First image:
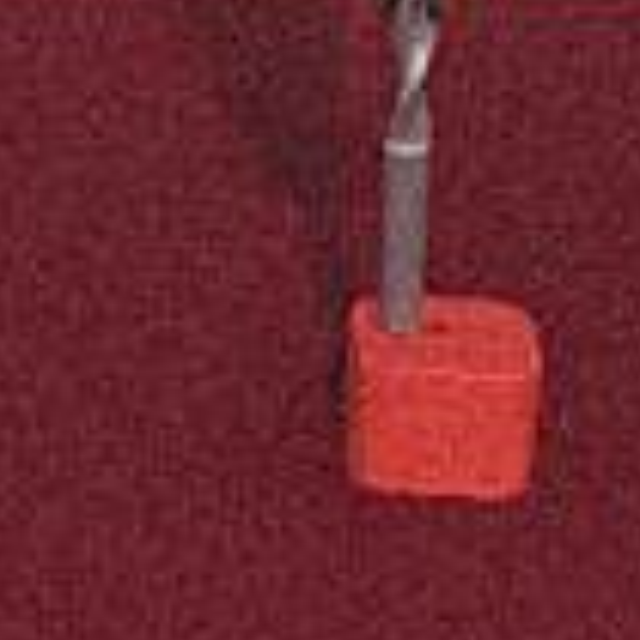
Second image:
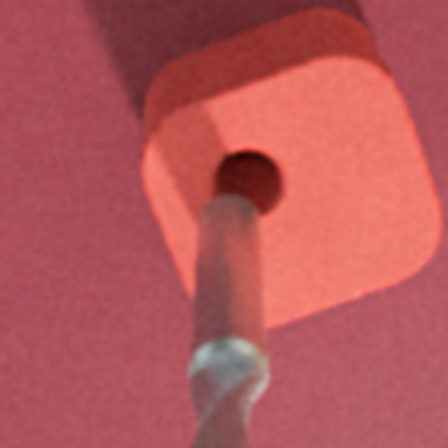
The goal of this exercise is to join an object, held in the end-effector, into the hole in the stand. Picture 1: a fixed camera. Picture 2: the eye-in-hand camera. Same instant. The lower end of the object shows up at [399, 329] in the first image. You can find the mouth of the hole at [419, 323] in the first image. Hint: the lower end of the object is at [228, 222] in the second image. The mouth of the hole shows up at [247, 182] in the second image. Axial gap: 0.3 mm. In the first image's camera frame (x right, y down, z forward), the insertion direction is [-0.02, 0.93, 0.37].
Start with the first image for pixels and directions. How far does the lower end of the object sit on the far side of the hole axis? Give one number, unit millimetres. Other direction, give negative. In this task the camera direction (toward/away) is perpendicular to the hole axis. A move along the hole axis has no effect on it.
-4.0
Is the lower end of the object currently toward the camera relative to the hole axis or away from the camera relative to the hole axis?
Toward
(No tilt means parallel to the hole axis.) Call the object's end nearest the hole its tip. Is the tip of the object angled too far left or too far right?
Too far right
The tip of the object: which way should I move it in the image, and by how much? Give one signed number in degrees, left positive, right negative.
3°
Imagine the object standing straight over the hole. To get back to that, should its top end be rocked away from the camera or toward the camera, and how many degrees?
Away from the camera, 2 degrees.
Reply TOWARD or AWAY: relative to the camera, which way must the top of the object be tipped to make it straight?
AWAY
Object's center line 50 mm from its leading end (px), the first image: [411, 60]
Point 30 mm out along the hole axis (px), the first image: [435, 162]
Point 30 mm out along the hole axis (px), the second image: [262, 288]
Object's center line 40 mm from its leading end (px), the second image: [228, 403]
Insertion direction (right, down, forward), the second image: [-0.03, -0.33, 0.94]
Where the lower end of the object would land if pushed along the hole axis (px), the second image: [228, 221]
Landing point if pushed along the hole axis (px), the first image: [399, 331]
